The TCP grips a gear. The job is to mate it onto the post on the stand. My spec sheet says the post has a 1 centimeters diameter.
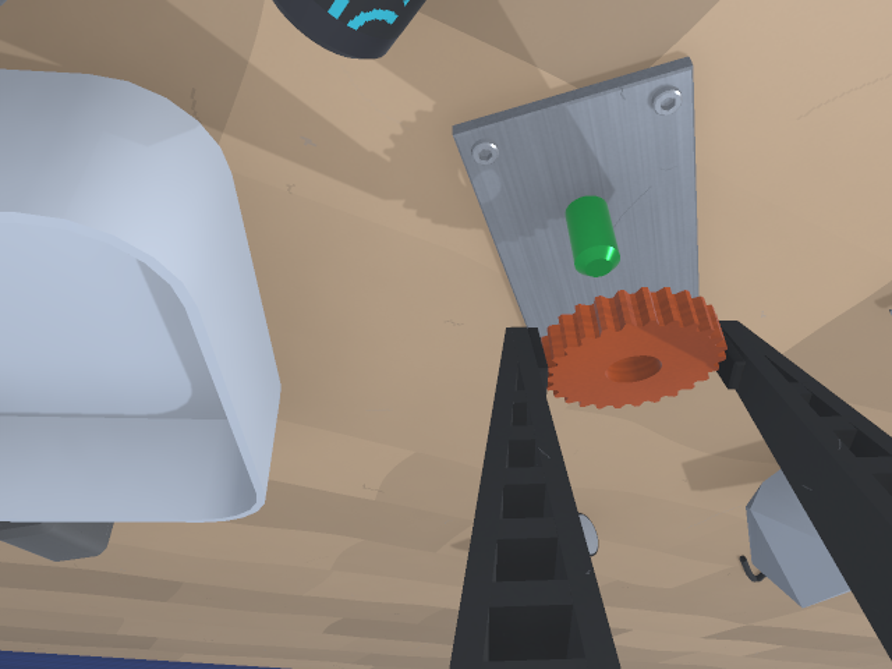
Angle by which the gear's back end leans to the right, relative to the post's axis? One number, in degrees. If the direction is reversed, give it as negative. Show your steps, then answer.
Leading end at (626,338)
10 mm back along its center line: (636,381)
If it were straight, that would be at (635,379)
The difference has a component of 0.0 px to the left
At about 5.31 px/mm, that's 0.0 / 5.31 = 0.0 mm
Its back end leans asin(0.0 / 10) = 0° that way
So: 0

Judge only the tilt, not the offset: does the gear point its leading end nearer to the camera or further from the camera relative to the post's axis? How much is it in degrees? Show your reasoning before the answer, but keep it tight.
Leading end at (626,338)
10 mm back along its center line: (636,381)
If it were straight, that would be at (635,379)
The difference has a component of 2.0 px further from the camera
At about 2.61 px/mm, that's 2.0 / 2.61 = 0.8 mm
Its back end leans asin(0.8 / 10) = 5° that way, so its leading end points nearer to the camera
So: 5° nearer

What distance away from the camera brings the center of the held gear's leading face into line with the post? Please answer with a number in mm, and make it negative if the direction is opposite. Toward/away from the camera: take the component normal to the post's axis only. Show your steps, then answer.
Leading end at (626,338), post at (598,268)
Gap along the axis ≈ 18.1 mm
Pushed straight on, it lands at (610,271)
Its miss has a component of 6.2 px further from the camera
Scale that way ≈ 2.94 px/mm
Offset = 6.2 / 2.94 = 2.1 mm
So: -2.1
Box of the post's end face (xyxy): [585, 258, 612, 277]
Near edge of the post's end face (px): (596,259)
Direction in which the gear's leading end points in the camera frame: [-0.05, -0.85, 0.53]
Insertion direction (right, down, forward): [-0.03, -0.81, 0.59]
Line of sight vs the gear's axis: 60°
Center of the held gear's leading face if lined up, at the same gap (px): (613,334)
